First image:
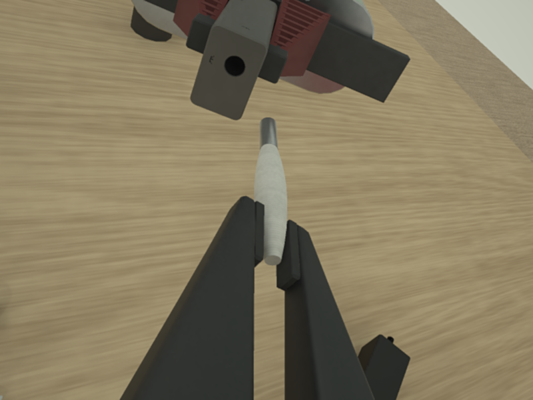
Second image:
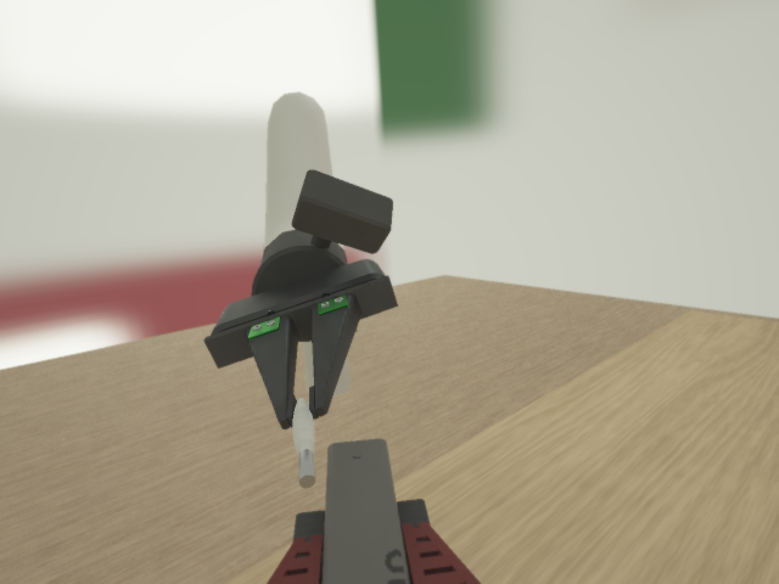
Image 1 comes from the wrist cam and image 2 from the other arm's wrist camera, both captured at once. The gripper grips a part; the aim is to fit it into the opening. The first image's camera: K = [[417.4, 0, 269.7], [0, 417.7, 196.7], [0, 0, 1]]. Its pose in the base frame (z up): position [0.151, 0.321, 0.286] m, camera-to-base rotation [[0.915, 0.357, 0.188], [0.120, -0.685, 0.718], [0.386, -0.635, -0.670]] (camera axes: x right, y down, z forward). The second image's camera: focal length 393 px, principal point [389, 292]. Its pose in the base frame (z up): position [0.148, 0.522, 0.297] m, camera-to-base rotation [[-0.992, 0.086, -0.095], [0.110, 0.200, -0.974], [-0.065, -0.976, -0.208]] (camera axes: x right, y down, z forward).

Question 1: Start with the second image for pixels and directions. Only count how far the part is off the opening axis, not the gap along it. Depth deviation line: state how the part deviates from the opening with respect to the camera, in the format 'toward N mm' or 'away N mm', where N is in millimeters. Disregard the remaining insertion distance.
away 11 mm
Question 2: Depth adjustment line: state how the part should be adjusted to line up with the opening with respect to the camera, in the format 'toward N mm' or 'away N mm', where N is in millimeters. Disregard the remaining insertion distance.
toward 11 mm
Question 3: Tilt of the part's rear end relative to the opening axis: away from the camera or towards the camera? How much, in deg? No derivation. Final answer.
Away, 6°
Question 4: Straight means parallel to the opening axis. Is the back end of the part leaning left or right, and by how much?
Left, 7°
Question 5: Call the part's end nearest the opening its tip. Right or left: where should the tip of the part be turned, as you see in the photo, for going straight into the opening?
left
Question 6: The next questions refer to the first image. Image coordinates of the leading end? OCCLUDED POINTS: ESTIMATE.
[268, 124]
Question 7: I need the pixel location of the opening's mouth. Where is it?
[234, 66]
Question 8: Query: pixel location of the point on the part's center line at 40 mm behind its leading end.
[271, 232]
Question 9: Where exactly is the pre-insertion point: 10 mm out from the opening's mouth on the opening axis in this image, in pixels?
[229, 79]
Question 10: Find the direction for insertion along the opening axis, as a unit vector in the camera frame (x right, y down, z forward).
[0.07, -0.59, 0.80]
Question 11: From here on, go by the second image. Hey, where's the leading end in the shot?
[307, 481]
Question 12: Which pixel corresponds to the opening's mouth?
[354, 466]
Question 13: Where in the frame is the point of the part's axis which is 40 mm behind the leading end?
[302, 410]
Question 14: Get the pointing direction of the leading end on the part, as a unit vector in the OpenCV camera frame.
[0.25, 0.23, -0.94]
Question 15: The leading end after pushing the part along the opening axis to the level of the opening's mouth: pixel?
[305, 498]
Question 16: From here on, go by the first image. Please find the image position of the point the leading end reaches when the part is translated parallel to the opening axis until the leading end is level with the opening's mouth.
[269, 114]
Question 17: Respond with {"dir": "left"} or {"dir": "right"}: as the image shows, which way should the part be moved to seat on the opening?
{"dir": "left"}
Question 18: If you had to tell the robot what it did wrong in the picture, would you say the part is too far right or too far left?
I'd say it's too far right.
